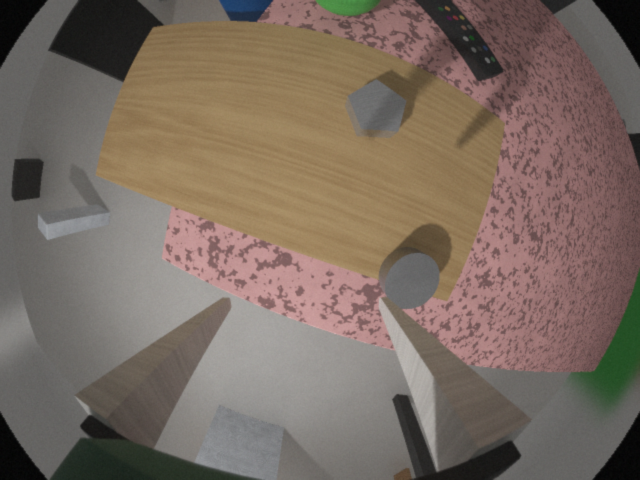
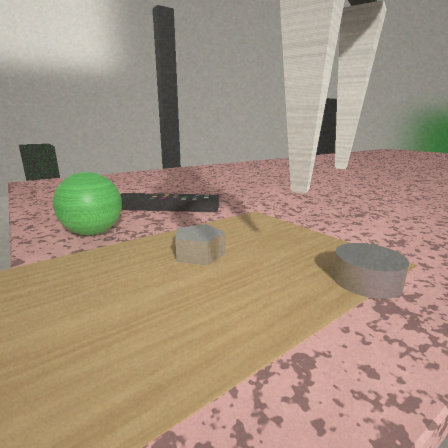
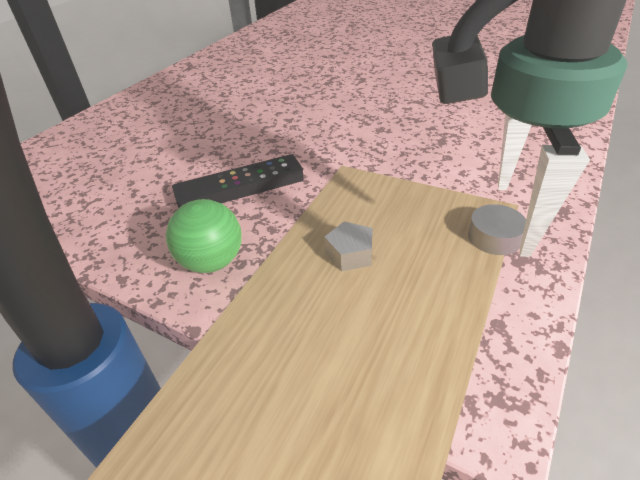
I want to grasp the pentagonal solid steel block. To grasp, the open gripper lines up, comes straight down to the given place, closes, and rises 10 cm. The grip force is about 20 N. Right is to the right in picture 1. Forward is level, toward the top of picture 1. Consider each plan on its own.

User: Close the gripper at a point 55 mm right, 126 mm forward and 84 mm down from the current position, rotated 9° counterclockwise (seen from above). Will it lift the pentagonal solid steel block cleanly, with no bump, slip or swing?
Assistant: Yes.

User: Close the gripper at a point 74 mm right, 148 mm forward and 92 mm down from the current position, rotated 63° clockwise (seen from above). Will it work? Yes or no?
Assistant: No

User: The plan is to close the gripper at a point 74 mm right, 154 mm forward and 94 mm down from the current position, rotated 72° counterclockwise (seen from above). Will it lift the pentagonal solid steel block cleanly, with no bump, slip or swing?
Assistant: No.

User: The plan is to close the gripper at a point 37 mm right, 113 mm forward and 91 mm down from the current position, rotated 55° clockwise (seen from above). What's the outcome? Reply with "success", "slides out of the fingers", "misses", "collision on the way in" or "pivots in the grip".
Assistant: slides out of the fingers

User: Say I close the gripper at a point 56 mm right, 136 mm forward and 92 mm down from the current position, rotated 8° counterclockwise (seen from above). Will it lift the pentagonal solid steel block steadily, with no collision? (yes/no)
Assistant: yes

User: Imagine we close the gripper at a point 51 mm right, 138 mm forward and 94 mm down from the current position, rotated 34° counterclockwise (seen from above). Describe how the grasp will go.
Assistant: It's held firmly, and lifts cleanly.

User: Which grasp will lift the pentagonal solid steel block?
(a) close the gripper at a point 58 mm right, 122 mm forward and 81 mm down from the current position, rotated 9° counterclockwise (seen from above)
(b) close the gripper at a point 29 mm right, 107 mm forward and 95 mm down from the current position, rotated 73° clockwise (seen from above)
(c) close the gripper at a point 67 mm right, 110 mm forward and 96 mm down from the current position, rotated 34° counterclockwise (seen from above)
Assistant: (a)

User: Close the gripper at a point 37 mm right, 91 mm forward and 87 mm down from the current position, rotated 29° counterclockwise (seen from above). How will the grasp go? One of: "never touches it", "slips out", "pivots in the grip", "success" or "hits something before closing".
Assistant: hits something before closing

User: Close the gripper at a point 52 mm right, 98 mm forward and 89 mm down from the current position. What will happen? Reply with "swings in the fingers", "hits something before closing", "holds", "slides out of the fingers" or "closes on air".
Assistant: closes on air

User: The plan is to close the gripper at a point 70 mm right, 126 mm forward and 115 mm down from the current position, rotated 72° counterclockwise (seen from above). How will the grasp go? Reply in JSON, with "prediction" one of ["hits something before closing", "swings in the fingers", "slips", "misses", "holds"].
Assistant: {"prediction": "hits something before closing"}

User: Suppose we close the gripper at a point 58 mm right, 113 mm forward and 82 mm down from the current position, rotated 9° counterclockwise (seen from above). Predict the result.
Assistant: It's held firmly, and lifts cleanly.

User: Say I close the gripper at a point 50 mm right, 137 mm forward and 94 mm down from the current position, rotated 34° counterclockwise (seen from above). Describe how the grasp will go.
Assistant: It's held firmly, and lifts cleanly.
